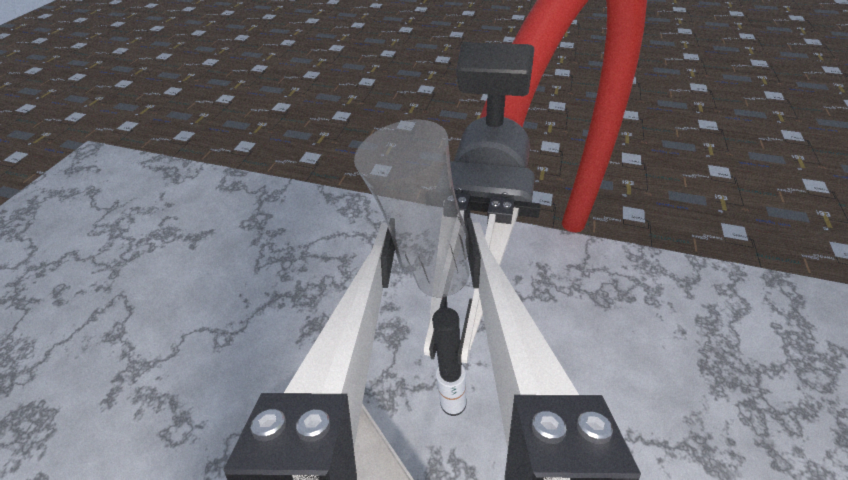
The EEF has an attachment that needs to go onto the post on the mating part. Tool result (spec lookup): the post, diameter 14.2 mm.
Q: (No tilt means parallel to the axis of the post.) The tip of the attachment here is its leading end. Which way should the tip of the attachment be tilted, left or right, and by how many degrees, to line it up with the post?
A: Left, 8 degrees

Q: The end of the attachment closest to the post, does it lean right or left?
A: It leans right.

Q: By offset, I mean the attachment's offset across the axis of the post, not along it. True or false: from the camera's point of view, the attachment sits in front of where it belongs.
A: False

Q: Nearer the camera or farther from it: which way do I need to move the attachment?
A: Nearer the camera.

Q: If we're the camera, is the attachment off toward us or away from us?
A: away from us
